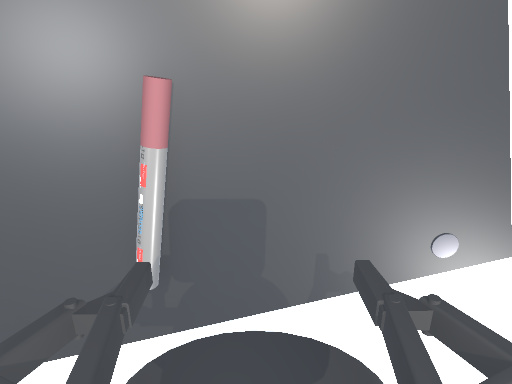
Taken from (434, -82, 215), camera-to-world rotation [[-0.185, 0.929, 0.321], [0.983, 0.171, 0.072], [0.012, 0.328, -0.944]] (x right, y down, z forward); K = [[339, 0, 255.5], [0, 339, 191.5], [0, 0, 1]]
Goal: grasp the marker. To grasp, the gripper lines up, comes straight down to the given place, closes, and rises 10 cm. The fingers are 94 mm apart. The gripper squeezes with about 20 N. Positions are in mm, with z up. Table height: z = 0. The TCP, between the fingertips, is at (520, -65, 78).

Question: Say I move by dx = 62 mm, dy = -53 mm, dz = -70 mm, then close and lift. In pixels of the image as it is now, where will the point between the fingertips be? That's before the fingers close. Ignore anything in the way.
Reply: (163, 280)

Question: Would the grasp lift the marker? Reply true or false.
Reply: true
